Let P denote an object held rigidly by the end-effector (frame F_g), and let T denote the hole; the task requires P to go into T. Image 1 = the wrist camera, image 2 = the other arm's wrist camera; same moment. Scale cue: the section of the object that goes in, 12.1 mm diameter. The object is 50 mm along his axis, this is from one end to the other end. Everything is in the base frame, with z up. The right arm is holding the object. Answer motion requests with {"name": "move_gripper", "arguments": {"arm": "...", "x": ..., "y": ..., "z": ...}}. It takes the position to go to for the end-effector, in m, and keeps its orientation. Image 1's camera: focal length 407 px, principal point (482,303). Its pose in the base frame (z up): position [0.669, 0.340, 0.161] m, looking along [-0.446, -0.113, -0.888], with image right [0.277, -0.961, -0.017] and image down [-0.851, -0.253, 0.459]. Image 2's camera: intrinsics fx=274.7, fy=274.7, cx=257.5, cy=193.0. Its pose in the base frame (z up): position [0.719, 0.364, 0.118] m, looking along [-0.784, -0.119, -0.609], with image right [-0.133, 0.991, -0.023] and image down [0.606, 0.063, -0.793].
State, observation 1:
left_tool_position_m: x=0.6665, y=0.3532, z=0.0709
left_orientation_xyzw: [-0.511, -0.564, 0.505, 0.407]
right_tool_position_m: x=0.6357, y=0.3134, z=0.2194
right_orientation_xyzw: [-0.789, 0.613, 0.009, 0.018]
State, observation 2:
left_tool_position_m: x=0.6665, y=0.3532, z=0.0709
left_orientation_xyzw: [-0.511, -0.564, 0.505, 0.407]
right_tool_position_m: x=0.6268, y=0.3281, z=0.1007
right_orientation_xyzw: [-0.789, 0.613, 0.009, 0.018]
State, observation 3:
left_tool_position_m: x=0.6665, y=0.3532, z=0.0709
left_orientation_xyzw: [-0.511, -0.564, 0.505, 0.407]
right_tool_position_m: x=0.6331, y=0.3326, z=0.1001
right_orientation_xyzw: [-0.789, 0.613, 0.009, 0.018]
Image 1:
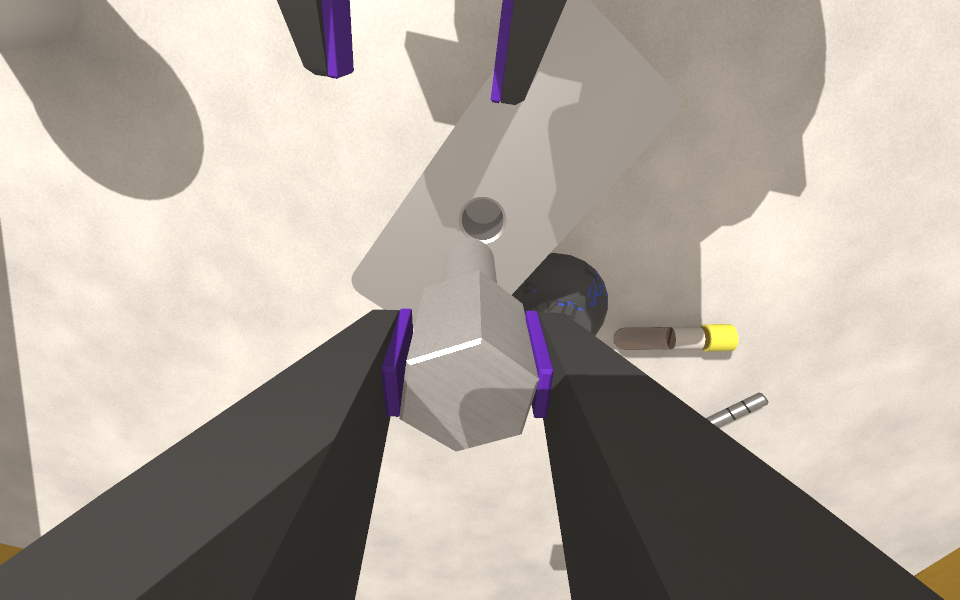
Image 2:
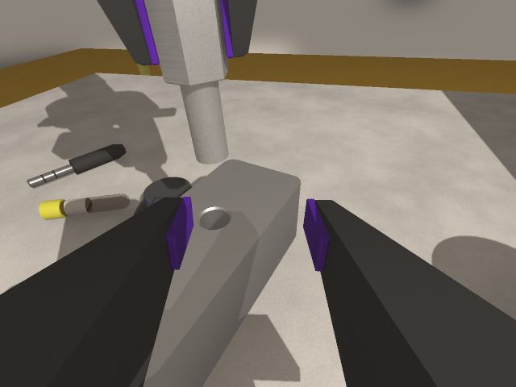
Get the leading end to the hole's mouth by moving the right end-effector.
{"name": "move_gripper", "arguments": {"arm": "right", "x": 0.6359, "y": 0.3307, "z": 0.0713}}
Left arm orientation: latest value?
[-0.511, -0.564, 0.505, 0.407]
